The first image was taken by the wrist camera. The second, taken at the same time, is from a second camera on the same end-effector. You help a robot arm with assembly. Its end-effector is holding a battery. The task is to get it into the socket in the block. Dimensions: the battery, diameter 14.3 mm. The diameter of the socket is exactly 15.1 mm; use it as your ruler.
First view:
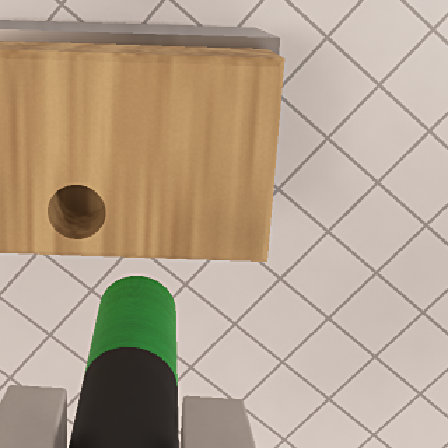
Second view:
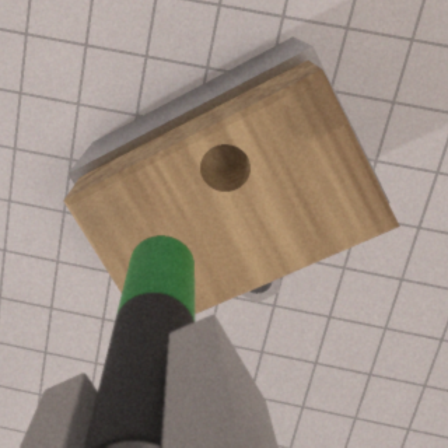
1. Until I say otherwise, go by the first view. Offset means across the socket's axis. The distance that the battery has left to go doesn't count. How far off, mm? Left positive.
-17 mm

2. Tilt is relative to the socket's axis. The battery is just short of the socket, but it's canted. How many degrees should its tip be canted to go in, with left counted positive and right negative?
+2°

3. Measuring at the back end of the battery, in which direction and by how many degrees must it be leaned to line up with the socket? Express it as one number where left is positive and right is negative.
-2°

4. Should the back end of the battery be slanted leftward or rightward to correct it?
It should be slanted rightward.
